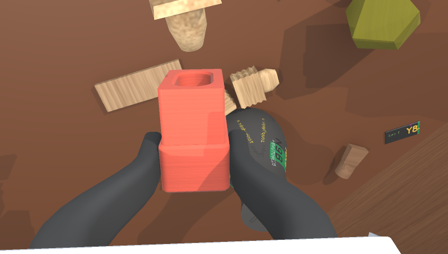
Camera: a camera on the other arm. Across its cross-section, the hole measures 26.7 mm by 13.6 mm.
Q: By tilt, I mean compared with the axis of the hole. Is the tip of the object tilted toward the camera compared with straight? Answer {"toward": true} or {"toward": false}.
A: {"toward": false}
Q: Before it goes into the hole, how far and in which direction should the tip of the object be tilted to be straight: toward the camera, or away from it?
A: 26° toward the camera
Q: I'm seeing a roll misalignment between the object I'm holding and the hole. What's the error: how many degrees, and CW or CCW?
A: 12° CCW
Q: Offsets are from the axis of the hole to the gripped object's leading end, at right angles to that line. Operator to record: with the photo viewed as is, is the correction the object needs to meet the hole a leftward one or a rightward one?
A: Rightward
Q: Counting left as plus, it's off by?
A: 1.0 mm
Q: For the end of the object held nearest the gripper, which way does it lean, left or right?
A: left
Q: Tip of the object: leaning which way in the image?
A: Right
